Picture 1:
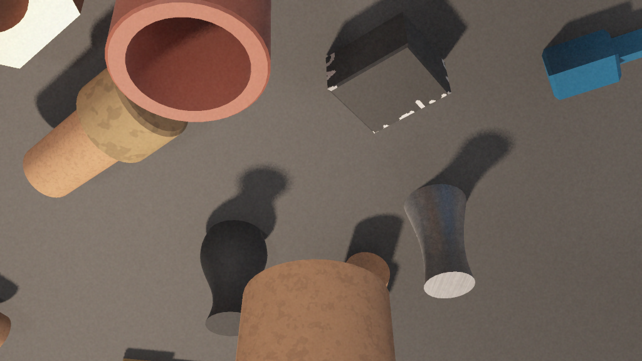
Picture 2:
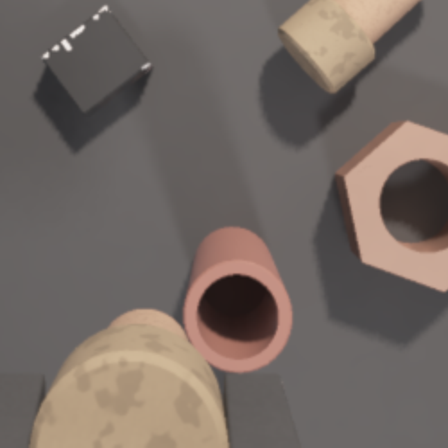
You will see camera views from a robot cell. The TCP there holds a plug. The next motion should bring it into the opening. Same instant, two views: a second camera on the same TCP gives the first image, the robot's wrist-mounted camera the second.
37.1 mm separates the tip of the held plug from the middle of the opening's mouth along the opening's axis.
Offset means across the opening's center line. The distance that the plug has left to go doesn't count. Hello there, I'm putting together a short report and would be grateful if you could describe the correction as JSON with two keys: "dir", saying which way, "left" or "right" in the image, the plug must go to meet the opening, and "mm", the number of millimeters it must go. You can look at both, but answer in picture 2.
{"dir": "right", "mm": 16}
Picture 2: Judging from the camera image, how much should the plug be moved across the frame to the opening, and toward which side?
16 mm toward the right
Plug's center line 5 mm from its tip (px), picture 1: (315, 341)
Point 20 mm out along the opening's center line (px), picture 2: (239, 338)
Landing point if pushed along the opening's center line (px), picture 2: (159, 313)
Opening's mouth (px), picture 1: (188, 67)
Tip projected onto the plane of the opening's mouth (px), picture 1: (306, 67)
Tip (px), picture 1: (316, 299)
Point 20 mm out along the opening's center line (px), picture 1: (176, 178)
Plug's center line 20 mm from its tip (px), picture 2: (138, 393)
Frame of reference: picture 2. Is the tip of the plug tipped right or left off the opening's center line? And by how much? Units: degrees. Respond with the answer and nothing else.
Left, 2.5 degrees
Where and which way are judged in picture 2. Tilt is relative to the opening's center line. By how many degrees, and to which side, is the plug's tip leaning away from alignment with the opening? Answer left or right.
2.5 degrees, left
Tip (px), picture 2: (144, 357)
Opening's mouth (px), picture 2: (237, 316)
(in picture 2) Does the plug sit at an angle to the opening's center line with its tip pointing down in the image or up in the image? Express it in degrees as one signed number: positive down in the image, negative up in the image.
-0.5
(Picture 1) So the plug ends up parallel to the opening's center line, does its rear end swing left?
No
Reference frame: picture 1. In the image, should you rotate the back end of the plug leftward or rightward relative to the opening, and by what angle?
Rightward, 2.5°
